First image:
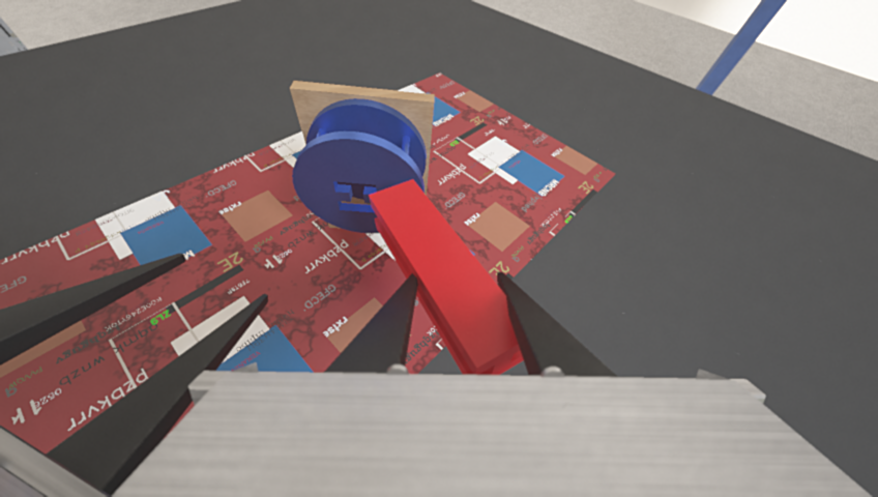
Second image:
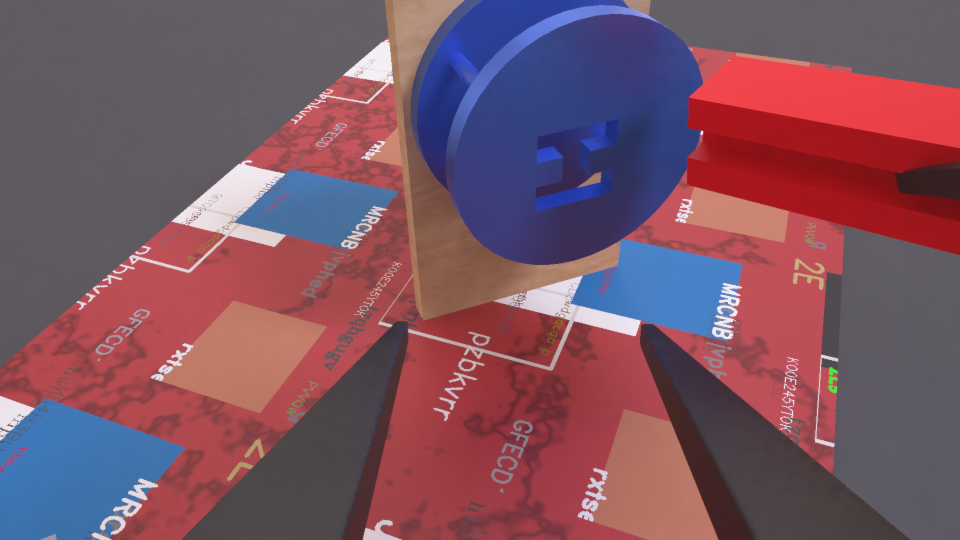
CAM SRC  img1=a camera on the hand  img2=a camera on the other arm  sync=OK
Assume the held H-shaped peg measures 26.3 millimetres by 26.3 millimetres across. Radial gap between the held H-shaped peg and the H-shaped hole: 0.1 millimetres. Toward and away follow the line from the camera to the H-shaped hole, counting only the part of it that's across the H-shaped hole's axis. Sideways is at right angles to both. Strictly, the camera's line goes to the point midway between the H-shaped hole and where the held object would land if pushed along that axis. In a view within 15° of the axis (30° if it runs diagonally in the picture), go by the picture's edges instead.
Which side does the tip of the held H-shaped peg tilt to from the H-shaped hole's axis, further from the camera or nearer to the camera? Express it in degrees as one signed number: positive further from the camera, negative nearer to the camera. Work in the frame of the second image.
-16
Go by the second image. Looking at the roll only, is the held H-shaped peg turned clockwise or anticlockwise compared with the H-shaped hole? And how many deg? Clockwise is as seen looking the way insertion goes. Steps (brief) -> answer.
Across its tip, its midline runs from [708, 161] to [712, 75]
Matched to the H-shaped hole, that would run from [706, 163] to [714, 74]
So it's rolled about 5° anticlockwise
So: 5° anticlockwise
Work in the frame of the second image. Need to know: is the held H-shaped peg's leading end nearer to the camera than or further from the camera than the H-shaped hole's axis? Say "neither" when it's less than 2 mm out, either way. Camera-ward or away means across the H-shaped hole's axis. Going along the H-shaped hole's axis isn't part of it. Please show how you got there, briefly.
The second image: tip at [710, 120], H-shaped hole at [576, 166]
The first image: tip at [394, 205], H-shaped hole at [356, 198]
Let g be the gap along the axis, d the offset away from the second image's camera, and s the offset downward in the second image
s ≈ -34.6 mm
In the second image it looks 15.9 mm out along the axis: 0.67 g + 0.74 d + 0.08 s = 15.9
In the first image it looks 21.1 mm across the axis (right is positive): 0.86 d - 0.52 s = 21.1
Solving: g = 23.9 mm, d = 3.6 mm
So: further
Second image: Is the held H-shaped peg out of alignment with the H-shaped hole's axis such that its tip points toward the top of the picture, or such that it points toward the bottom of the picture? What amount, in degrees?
25° down
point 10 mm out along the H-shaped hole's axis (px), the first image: [354, 209]
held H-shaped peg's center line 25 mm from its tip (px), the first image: [413, 232]
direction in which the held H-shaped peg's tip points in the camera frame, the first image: [-0.48, -0.67, 0.57]
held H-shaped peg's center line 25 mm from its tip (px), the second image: [802, 139]
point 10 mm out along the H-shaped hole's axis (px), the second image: [591, 183]
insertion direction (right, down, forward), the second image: [-0.37, -0.59, 0.72]
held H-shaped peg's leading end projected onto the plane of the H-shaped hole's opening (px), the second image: [663, 84]
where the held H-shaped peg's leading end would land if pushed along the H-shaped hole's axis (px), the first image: [398, 176]
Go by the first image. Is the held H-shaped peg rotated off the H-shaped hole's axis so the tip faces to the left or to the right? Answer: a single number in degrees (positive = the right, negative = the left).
-27
